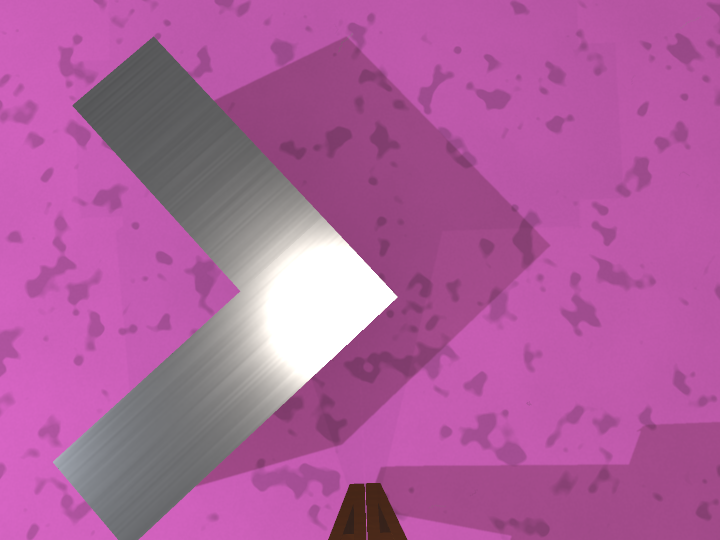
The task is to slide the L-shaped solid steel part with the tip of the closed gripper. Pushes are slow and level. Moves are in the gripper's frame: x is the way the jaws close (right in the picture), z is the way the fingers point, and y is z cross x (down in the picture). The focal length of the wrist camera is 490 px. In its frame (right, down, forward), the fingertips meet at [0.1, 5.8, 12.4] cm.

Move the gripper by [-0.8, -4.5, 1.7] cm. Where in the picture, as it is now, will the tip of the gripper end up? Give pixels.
[326, 311]

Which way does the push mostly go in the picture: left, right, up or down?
up

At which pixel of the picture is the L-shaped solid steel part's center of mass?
[235, 288]

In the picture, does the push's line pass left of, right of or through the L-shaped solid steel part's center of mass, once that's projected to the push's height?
Right of it

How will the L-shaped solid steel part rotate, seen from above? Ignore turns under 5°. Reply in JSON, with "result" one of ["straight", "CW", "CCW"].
{"result": "CCW"}

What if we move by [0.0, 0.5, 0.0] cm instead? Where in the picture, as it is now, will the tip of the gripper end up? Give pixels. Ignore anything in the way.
[366, 515]

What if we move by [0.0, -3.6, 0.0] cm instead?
[360, 373]
